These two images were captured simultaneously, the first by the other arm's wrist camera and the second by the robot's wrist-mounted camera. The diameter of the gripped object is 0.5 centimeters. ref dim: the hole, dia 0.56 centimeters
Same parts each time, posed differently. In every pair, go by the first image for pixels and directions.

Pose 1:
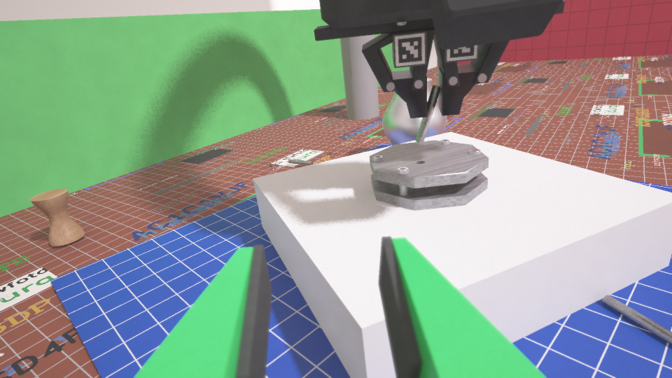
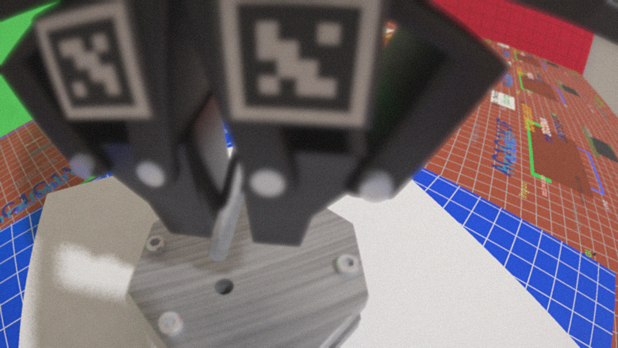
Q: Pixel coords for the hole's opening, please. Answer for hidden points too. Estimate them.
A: [420, 162]

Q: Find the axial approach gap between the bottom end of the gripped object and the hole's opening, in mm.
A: 12.7

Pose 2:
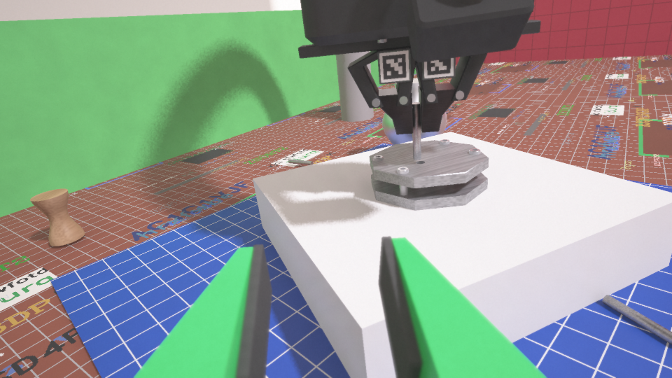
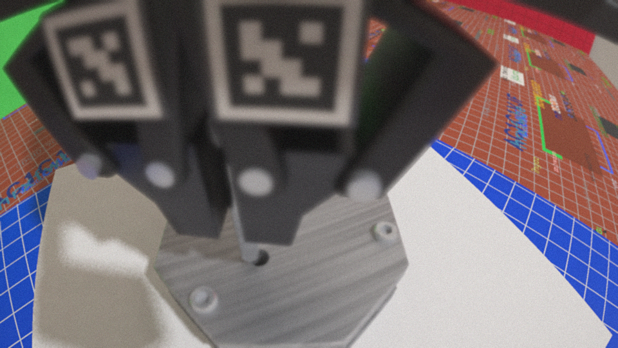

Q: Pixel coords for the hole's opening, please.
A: [420, 162]

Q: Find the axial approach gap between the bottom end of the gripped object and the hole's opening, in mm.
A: 2.9

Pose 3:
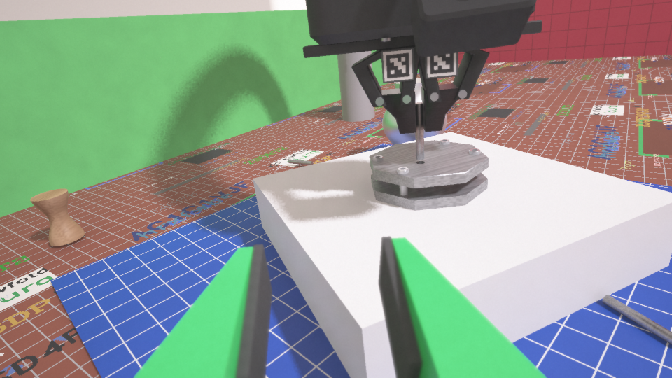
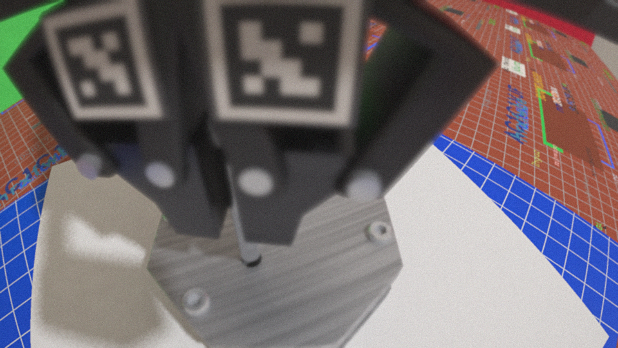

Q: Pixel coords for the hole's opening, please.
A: [420, 162]

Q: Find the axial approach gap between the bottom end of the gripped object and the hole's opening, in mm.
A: 2.5

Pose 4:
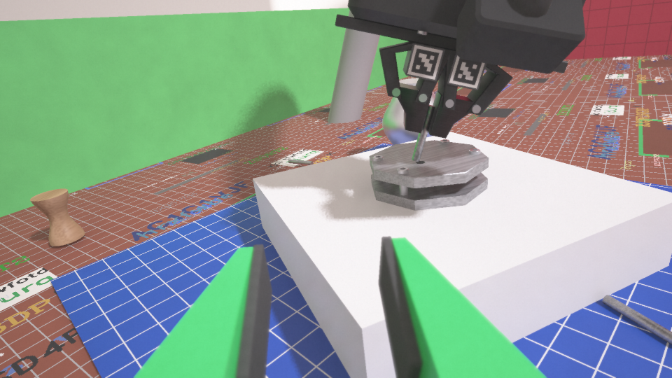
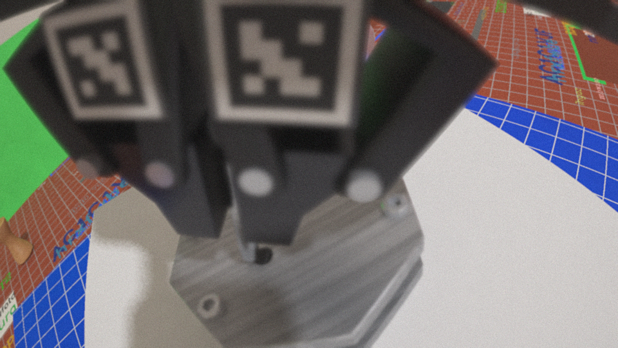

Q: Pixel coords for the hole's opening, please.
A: [420, 162]

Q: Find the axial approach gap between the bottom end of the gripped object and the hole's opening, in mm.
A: 1.7

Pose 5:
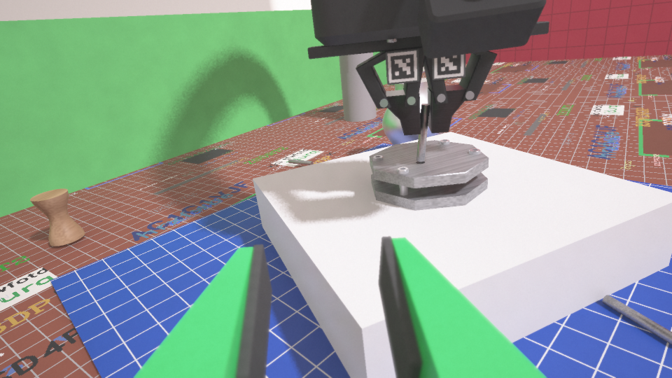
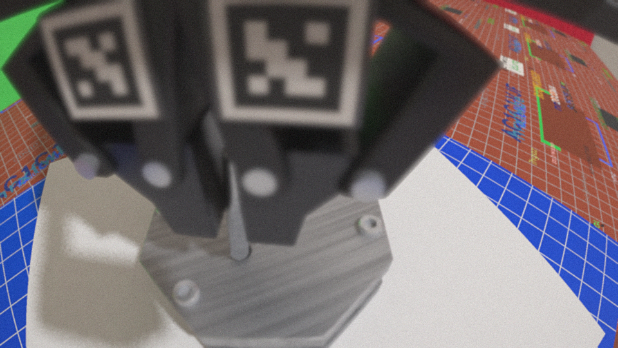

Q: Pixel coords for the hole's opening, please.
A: [420, 162]

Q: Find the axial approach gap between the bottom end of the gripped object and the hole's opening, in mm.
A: 1.8

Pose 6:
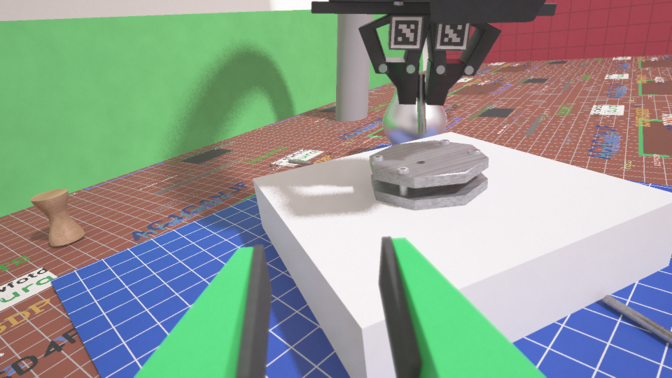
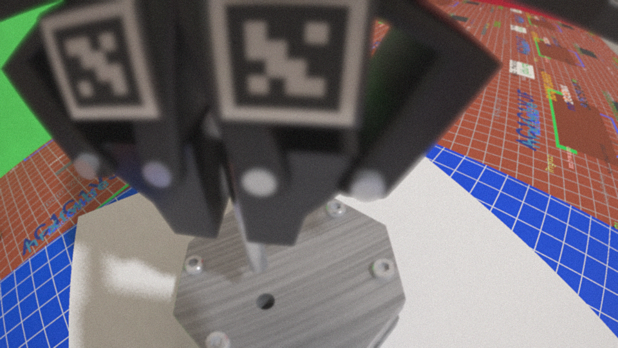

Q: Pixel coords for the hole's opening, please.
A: [420, 162]

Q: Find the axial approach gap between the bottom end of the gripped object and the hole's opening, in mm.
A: 18.0
